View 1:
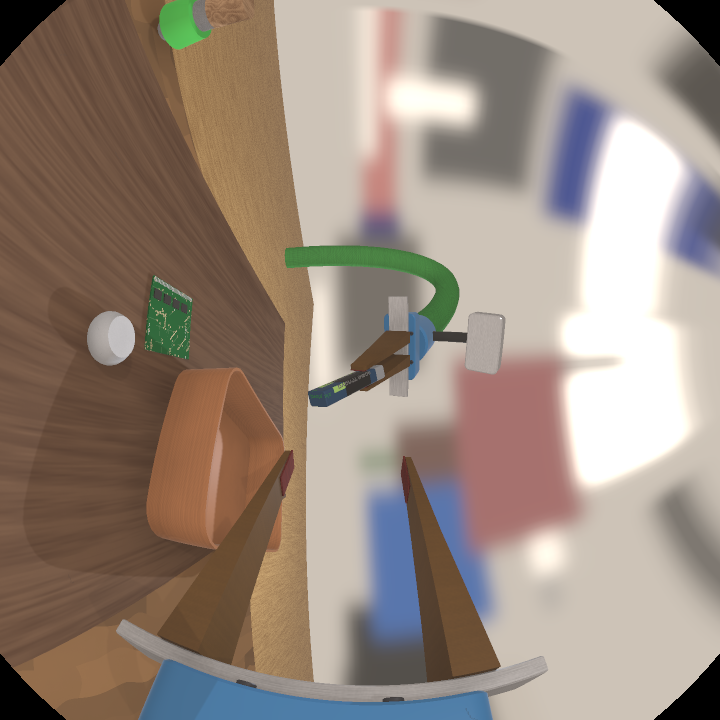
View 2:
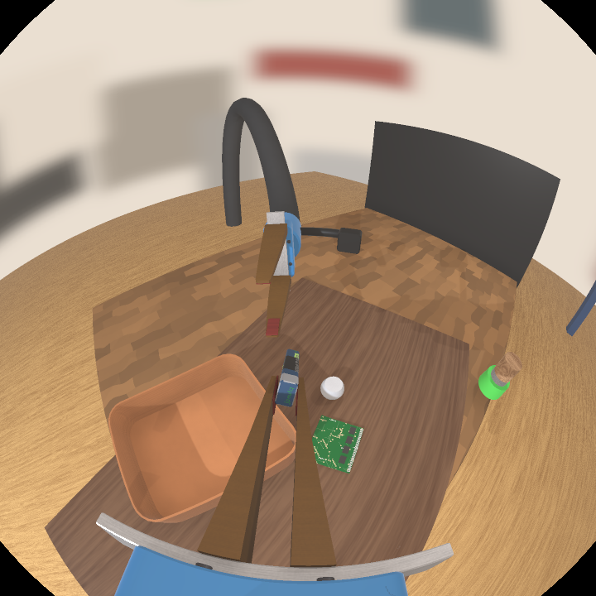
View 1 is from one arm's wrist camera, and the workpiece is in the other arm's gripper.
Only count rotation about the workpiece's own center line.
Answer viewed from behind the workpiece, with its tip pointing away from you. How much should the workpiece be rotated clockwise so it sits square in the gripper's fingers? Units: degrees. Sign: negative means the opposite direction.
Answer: -12
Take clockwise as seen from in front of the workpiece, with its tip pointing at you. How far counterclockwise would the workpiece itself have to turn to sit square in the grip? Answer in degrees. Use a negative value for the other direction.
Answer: -12
